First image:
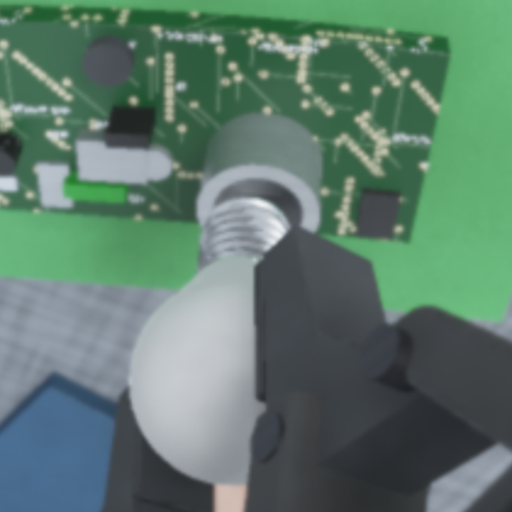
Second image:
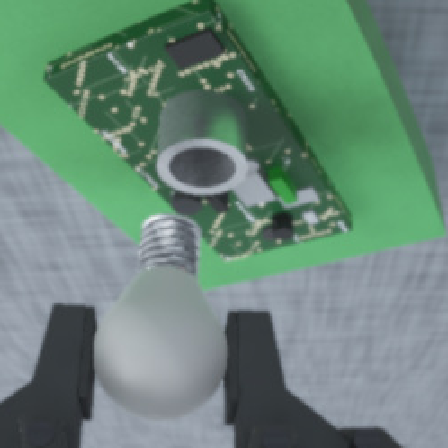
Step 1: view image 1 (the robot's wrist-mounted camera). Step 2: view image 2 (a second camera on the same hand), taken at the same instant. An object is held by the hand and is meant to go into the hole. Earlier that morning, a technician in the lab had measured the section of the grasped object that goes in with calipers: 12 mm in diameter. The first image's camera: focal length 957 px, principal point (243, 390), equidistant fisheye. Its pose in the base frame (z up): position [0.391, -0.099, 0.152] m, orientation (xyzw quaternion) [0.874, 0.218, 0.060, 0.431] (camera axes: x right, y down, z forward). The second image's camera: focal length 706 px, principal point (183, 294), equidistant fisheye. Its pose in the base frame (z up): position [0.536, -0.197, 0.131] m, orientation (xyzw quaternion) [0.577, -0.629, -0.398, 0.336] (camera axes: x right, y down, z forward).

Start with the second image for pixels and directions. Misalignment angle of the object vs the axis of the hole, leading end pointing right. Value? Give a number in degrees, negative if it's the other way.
2
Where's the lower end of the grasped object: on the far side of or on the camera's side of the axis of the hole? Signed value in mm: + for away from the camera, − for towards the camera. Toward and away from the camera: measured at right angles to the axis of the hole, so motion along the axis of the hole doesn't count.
4.5
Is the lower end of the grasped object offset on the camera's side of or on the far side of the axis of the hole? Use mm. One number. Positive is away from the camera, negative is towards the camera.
4.5
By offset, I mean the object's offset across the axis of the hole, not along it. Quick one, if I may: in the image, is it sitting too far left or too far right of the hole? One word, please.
left
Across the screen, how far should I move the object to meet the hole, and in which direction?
5.6 mm to the right
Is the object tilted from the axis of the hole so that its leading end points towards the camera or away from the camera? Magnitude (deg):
Away, 1°
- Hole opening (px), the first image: (258, 213)
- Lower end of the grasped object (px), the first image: (246, 229)
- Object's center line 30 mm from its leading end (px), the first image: (232, 405)
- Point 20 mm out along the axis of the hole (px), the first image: (247, 311)
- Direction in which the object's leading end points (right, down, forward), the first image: [0.05, -0.77, 0.64]
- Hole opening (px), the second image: (202, 168)
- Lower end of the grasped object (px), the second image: (171, 229)
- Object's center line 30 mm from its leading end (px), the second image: (158, 372)
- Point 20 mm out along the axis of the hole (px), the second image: (199, 254)
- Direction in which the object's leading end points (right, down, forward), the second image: [0.07, -0.88, 0.47]
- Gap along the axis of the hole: 11.8 mm
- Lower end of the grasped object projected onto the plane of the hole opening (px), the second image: (174, 180)
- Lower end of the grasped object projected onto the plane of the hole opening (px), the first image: (253, 175)
